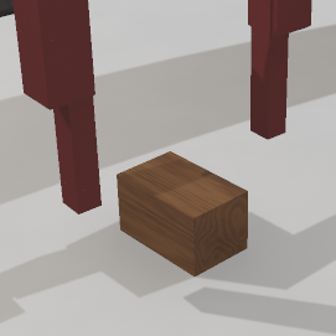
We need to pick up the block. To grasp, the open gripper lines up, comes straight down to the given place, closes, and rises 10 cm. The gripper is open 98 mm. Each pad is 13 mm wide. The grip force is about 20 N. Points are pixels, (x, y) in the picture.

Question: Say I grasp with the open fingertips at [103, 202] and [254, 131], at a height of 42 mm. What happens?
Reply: The fingers miss it, and close on air.
